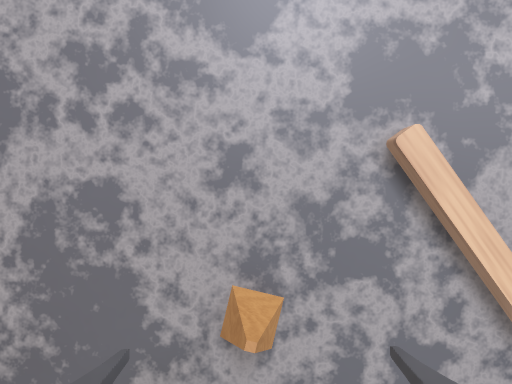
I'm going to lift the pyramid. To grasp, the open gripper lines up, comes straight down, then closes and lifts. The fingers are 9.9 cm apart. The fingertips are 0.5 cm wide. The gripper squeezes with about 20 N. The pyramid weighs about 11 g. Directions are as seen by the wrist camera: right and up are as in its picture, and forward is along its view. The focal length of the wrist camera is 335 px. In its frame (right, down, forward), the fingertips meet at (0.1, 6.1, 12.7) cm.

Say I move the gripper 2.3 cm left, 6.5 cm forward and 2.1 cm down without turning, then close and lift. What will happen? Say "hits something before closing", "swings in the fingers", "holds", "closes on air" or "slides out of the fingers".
holds
